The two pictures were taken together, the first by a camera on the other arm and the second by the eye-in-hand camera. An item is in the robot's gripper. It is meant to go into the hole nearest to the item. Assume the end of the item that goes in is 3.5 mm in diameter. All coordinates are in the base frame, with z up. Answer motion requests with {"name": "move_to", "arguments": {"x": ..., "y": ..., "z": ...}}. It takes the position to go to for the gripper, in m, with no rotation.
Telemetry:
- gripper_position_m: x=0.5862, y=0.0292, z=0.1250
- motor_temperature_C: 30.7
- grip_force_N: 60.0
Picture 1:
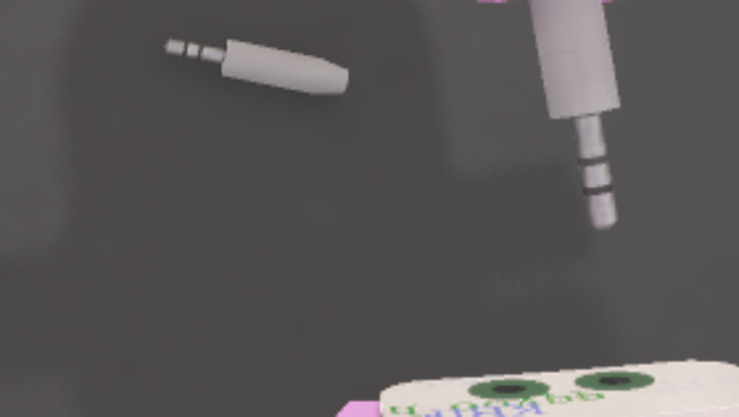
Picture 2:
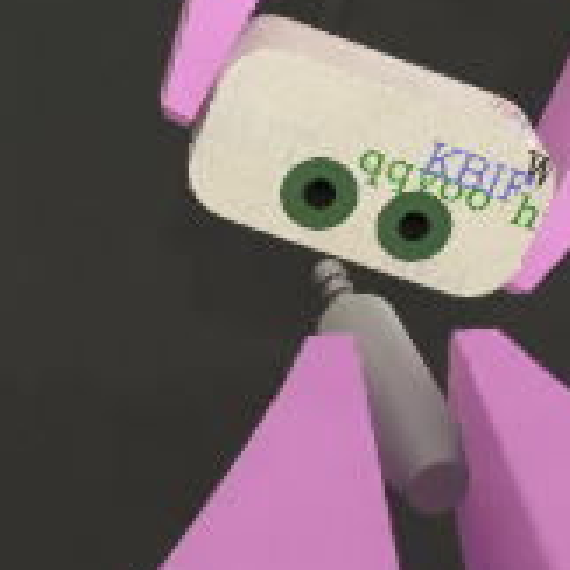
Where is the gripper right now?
x=0.5862, y=0.0292, z=0.1250
